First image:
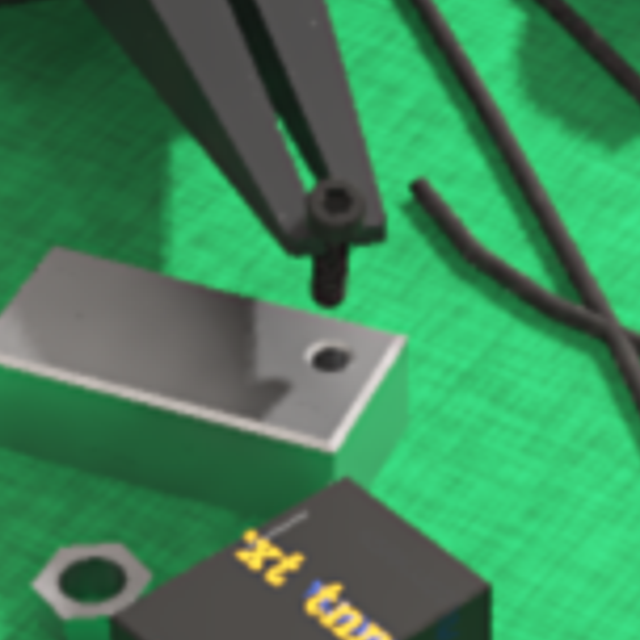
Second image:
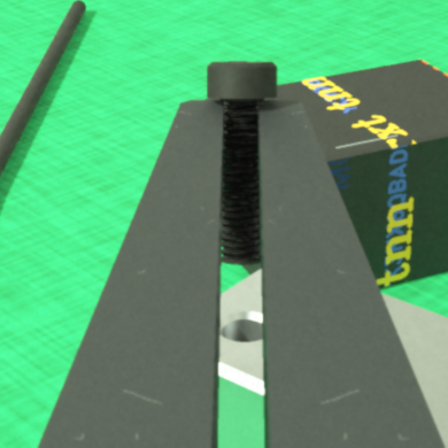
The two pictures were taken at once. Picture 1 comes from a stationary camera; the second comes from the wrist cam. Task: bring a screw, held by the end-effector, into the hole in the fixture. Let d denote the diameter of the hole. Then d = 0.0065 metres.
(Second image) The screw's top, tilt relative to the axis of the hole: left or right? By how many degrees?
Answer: 0°
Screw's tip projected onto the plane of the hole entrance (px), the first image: (330, 348)
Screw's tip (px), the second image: (241, 261)
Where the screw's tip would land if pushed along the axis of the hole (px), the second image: (241, 333)
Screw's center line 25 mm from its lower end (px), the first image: (335, 206)
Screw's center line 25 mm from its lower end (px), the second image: (242, 73)

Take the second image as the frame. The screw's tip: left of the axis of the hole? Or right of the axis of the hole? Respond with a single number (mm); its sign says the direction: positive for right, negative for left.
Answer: -0.5

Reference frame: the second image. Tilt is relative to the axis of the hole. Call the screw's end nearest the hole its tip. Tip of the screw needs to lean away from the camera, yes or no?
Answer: Yes

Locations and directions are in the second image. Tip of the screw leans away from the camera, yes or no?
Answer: No
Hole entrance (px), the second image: (245, 326)
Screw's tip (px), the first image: (328, 294)
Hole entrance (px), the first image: (330, 356)
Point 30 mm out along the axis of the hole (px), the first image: (323, 207)

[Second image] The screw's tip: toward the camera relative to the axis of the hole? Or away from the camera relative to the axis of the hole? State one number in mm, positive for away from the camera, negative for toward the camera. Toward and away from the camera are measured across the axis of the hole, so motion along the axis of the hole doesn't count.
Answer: -1.9

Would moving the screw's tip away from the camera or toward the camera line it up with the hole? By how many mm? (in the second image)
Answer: Away, 1.9 mm
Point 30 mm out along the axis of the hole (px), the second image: (245, 125)

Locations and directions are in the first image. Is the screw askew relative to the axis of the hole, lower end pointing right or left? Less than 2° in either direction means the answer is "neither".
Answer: Left

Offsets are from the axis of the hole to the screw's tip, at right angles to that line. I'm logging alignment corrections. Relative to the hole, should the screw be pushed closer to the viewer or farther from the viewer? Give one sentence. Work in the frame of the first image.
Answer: It should be pushed closer to the viewer.

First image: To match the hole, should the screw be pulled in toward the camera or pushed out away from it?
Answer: Pulled in
